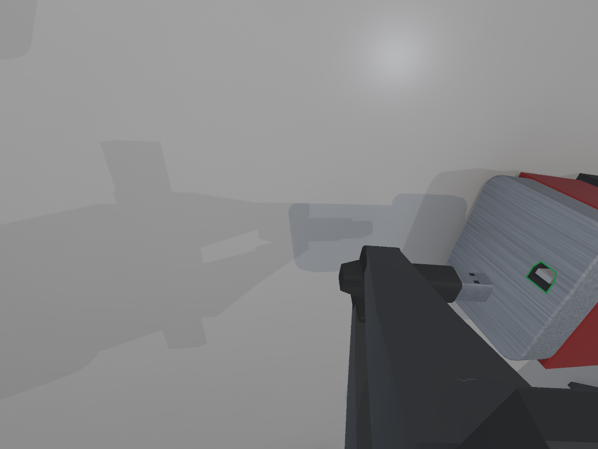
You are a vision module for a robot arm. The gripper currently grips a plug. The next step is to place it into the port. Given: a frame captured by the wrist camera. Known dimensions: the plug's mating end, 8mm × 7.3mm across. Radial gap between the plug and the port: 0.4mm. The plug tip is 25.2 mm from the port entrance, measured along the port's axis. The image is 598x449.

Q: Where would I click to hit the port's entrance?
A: (542, 275)

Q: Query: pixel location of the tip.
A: (485, 286)

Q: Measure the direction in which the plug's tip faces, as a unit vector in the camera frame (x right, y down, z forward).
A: [1.00, 0.07, 0.05]

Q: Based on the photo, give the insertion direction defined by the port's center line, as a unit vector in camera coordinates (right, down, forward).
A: [0.96, 0.06, 0.27]

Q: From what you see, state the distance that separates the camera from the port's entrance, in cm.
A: 15.1 cm

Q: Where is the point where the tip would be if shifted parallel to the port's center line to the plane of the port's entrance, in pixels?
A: (539, 287)

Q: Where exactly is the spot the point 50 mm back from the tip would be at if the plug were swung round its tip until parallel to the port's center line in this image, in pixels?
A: (356, 284)

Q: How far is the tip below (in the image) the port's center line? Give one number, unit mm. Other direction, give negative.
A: 4.2

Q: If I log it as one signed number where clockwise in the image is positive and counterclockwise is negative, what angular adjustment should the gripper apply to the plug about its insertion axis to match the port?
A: -8°

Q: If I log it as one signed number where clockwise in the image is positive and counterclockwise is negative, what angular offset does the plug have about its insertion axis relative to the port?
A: 8°

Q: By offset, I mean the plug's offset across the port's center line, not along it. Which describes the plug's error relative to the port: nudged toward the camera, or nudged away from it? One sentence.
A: It's nudged away from the camera.

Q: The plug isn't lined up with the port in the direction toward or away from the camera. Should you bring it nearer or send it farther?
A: Nearer

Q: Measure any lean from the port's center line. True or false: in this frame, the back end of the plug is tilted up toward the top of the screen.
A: True

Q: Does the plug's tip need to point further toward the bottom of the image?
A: No

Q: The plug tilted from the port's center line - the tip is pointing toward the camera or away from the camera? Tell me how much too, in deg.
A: Toward, 12 deg

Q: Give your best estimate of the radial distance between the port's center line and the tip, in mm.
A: 4.4 mm
